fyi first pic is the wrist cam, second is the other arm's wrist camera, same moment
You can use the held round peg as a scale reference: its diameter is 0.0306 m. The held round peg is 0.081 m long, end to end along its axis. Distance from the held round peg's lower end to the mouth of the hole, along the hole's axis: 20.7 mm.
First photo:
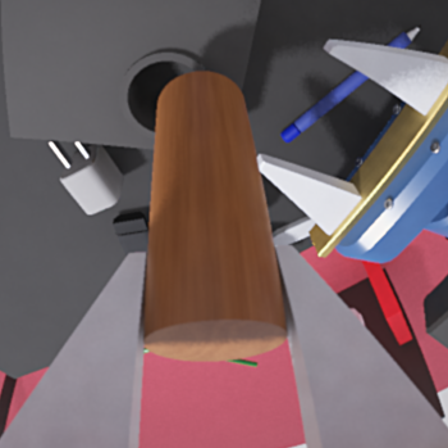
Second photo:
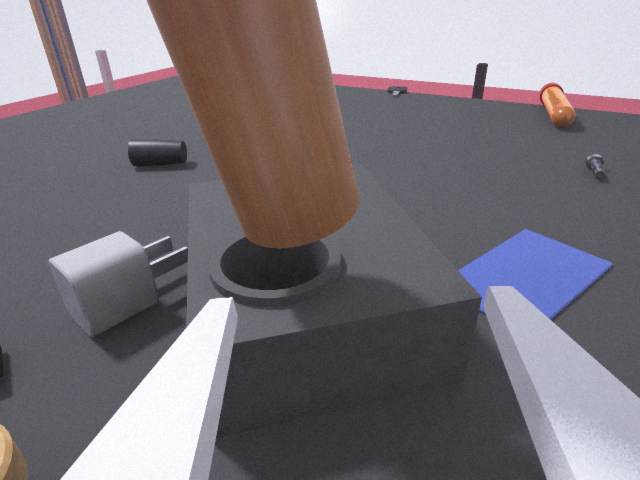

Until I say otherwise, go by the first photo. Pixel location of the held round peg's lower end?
(201, 108)

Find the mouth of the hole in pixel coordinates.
(167, 98)

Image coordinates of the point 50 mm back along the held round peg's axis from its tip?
(209, 226)

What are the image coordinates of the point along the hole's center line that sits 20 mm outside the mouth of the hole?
(165, 119)

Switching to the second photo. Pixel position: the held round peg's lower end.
(300, 210)

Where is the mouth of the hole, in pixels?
(275, 256)

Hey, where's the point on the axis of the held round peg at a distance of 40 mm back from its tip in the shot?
(248, 47)

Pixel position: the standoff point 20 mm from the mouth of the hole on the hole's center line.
(269, 196)

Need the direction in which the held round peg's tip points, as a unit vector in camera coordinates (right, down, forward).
[0.23, 0.79, 0.57]

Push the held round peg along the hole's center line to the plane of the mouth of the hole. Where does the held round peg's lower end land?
(303, 276)

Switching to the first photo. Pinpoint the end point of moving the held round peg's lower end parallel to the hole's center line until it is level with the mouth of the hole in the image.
(198, 88)

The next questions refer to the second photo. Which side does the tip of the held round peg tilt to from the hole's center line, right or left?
right

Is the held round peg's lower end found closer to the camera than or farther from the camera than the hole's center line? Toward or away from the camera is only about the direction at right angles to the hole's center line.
closer

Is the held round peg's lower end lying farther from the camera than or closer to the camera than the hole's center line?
closer

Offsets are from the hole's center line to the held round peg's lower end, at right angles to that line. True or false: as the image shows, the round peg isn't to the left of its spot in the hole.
True

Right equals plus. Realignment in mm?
-7.7 mm

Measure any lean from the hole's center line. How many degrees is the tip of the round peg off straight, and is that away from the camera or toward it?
4°, away from the camera

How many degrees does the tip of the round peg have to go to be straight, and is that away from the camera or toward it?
4°, toward the camera
